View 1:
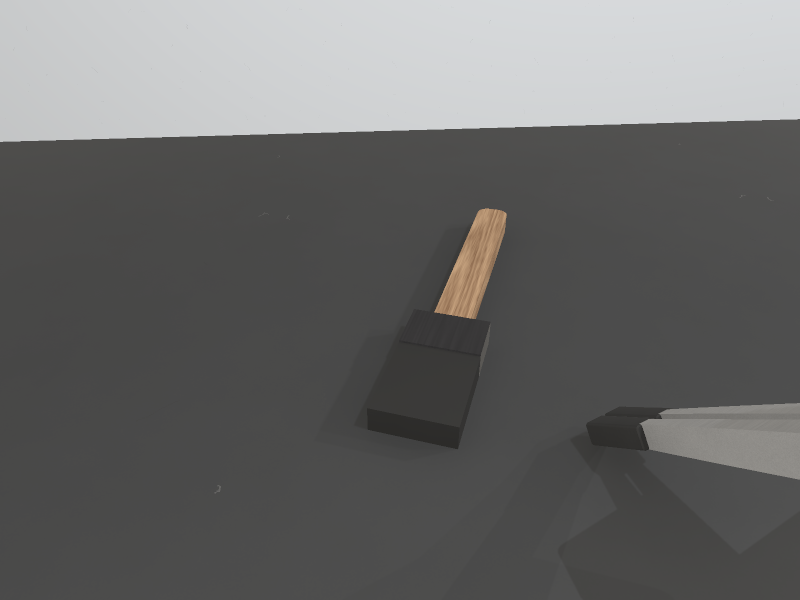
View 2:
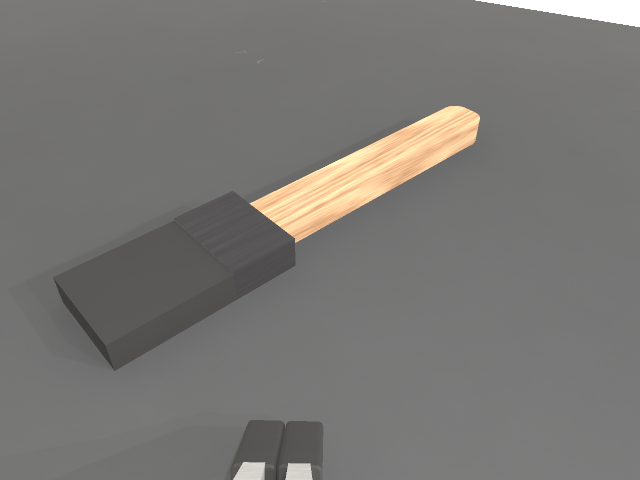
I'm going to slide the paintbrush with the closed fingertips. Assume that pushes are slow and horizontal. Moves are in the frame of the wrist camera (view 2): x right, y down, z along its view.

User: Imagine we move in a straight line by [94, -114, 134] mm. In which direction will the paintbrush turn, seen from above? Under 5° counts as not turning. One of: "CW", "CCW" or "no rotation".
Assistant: no rotation

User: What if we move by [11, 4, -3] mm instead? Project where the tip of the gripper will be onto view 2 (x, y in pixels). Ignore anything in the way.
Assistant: [326, 456]

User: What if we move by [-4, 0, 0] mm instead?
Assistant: [269, 437]
